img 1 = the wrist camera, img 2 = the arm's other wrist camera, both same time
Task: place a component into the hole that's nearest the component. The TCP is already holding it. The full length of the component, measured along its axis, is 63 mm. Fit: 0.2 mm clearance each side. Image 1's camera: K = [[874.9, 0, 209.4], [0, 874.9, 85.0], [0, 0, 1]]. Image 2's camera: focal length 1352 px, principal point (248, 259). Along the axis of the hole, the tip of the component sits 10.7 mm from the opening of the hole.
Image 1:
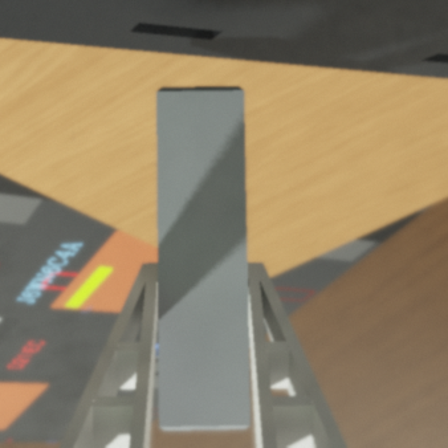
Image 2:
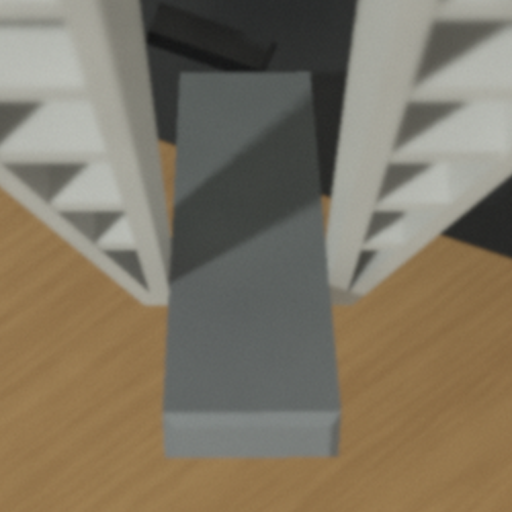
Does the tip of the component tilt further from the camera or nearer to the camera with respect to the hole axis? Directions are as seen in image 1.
Nearer

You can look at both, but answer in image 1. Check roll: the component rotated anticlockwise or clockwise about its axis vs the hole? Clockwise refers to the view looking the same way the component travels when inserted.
Anticlockwise

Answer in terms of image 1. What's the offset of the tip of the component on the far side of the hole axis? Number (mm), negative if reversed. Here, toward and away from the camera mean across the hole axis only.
1

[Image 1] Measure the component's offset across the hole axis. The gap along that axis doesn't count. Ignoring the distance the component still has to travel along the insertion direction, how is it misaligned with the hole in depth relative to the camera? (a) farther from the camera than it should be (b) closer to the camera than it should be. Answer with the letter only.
a
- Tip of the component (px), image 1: (200, 87)
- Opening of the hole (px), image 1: (176, 31)
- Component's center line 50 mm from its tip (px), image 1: (203, 356)
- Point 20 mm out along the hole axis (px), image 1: (176, 134)
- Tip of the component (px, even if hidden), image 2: (244, 88)
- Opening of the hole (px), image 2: (211, 43)
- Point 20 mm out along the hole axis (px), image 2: (208, 110)
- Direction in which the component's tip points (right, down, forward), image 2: [-0.01, -0.62, 0.78]
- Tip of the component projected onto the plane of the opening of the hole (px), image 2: (244, 54)
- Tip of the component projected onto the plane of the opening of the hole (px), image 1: (199, 33)
